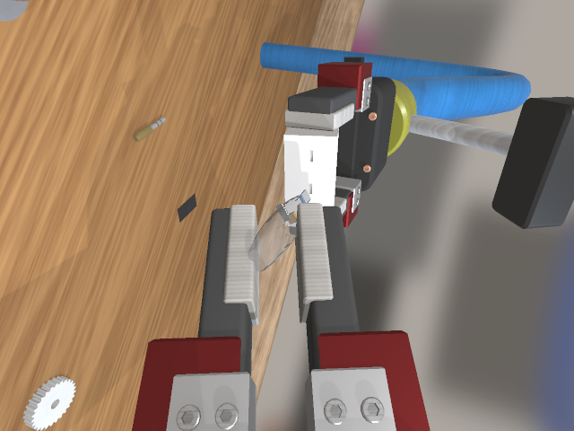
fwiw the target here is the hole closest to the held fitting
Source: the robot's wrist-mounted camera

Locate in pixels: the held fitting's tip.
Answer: (307, 194)

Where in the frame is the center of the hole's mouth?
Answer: (310, 188)

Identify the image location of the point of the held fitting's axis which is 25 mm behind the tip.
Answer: (290, 216)

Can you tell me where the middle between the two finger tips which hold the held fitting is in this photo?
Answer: (276, 224)

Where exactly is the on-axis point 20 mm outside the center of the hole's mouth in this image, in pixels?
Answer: (305, 208)

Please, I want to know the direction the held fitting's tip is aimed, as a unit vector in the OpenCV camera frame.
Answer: [0.30, -0.38, 0.87]

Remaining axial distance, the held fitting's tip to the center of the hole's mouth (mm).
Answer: 11.8 mm

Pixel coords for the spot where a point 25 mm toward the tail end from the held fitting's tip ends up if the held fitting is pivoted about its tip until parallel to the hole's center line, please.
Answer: (299, 222)

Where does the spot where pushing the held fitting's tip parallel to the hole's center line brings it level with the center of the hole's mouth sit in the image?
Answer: (310, 183)

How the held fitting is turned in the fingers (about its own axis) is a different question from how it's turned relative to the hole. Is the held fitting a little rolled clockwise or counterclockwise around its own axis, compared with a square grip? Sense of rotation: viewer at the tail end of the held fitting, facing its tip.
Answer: Counterclockwise

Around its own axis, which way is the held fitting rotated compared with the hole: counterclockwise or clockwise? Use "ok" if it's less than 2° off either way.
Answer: Counterclockwise

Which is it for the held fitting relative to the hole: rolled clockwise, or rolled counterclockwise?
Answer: Counterclockwise

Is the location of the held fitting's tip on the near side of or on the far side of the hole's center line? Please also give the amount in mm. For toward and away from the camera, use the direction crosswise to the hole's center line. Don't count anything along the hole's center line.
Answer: Near side, 2.4 mm

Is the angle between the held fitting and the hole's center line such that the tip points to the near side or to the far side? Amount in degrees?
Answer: Far side, 2.6°

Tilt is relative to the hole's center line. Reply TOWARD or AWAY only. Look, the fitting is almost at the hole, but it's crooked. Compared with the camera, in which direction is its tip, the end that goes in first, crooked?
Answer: AWAY
